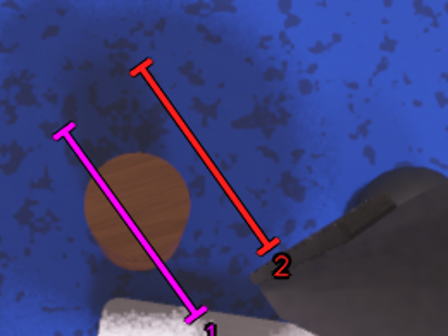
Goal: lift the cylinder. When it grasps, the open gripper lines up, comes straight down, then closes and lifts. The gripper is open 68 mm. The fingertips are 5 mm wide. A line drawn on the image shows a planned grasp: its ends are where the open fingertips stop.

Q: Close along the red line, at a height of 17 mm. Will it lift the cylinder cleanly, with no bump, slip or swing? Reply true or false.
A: false
